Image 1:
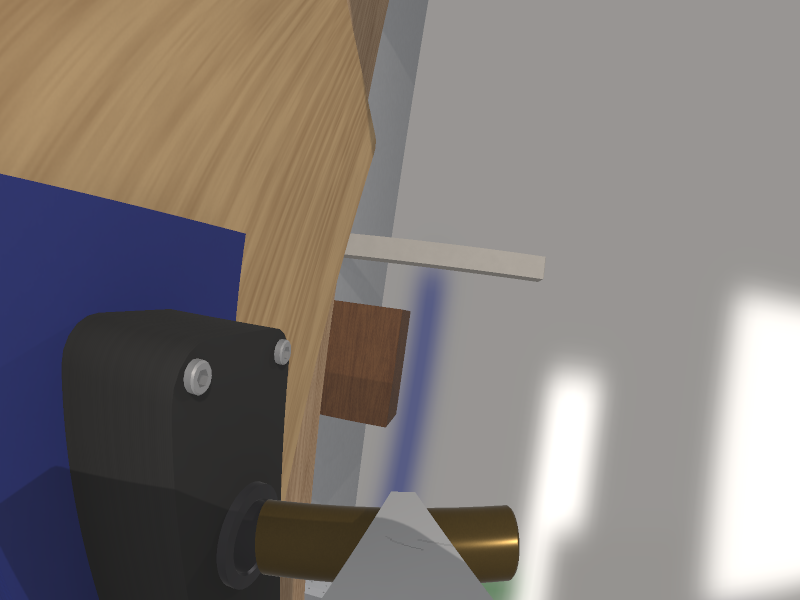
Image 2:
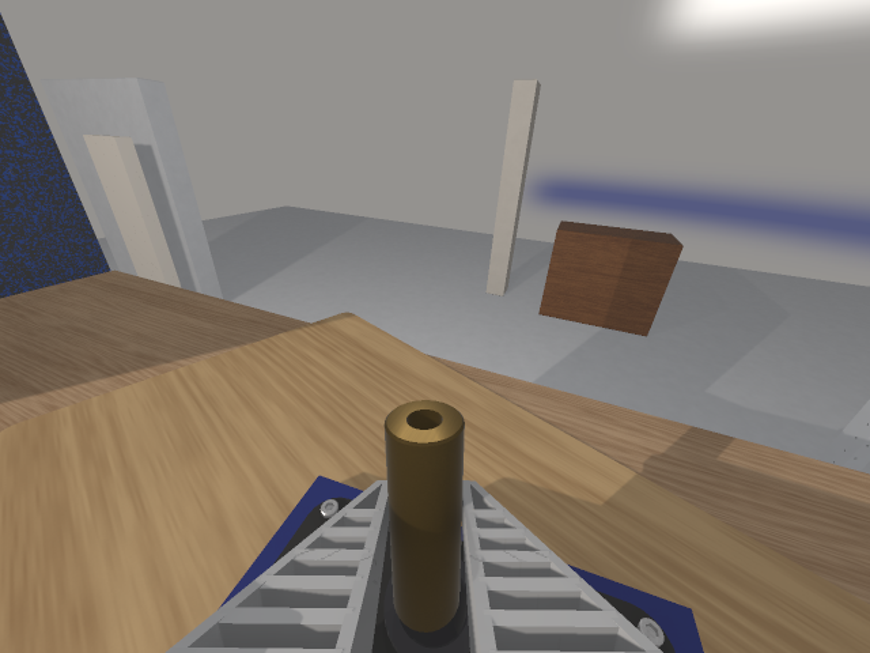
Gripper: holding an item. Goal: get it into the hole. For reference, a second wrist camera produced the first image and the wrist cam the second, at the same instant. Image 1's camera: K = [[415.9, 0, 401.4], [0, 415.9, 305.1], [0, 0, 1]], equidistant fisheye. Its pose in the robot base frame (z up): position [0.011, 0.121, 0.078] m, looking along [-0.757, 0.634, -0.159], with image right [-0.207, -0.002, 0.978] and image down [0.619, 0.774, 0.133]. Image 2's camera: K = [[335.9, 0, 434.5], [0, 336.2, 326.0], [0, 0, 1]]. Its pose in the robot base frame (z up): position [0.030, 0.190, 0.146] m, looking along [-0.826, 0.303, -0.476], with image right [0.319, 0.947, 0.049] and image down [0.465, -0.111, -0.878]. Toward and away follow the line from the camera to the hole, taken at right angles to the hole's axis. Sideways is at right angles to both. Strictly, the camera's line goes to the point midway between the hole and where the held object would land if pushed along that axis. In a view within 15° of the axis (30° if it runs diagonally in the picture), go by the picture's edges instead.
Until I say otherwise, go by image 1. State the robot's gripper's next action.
Swing the item's tail end 11 deg toward the bottom of the picture and 4 deg nearer to the camera, pivoting on its tip. Move the item 0.1 cm toward the bottom of the picture and 0.2 cm further from the camera. Then push it straight in.
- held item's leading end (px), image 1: (267, 537)
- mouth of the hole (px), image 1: (254, 537)
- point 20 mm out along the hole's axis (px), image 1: (341, 563)
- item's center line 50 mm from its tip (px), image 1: (504, 543)
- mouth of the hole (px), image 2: (433, 600)
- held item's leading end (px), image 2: (426, 593)
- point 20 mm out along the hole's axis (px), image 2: (437, 558)
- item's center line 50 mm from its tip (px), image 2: (424, 423)
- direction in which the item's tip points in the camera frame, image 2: [0.00, 0.96, 0.30]
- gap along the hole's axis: 0.3 cm
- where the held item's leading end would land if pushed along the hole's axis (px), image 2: (426, 600)
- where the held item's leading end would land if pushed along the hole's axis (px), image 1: (253, 532)
